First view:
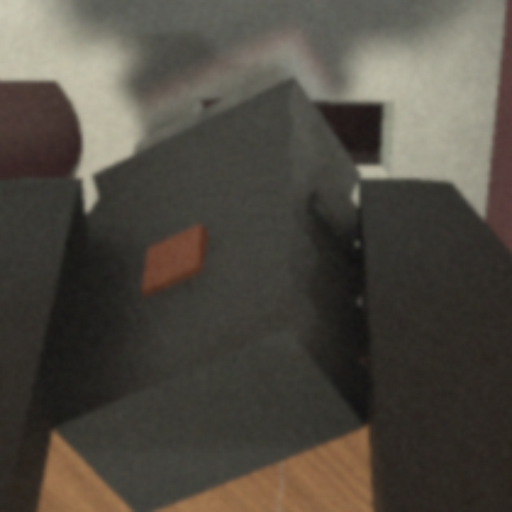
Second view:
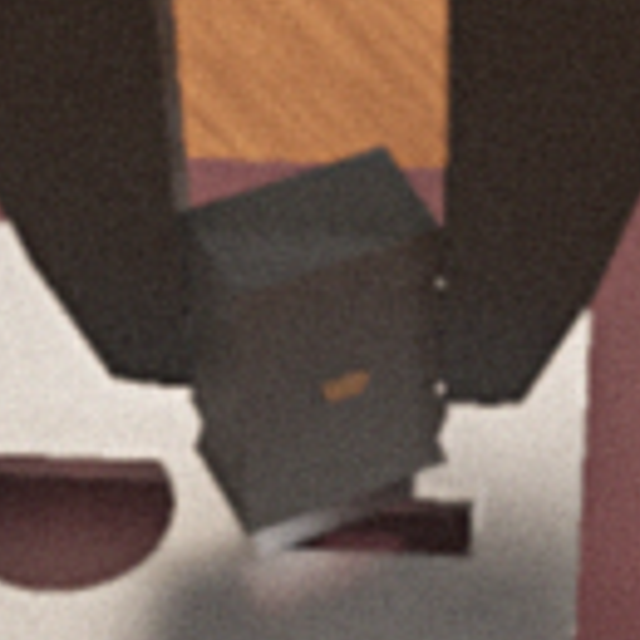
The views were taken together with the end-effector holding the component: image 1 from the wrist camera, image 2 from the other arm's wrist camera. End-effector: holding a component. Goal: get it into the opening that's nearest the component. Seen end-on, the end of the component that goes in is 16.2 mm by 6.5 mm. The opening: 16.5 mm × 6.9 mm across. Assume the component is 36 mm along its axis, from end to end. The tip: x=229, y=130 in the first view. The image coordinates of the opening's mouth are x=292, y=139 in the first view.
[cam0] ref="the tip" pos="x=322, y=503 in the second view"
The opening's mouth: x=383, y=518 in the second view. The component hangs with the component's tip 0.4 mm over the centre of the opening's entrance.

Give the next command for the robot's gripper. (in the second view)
Turn the component 30° clockwise, as seen from its tail end. Move the component 5.5 mm to the right and 1.9 mm toward the viewer. Then push it straight in.
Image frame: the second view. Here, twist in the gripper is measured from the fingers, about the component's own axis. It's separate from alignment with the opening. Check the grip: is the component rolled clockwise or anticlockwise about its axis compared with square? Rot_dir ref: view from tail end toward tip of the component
anticlockwise
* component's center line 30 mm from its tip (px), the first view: x=213, y=367
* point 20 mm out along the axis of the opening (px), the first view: x=285, y=285
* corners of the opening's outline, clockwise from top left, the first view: x=200, y=106, x=384, y=109, x=381, y=171, x=203, y=168
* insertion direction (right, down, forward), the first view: [0.03, -0.55, 0.83]
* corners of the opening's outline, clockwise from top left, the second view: x=297, y=486, x=474, y=493, x=470, y=550, x=291, y=543
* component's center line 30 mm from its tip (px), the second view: x=313, y=269
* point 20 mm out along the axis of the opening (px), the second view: x=375, y=368
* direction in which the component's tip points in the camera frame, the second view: [-0.06, 0.52, 0.85]
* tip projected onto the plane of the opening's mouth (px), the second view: x=323, y=505
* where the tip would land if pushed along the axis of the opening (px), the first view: x=229, y=127
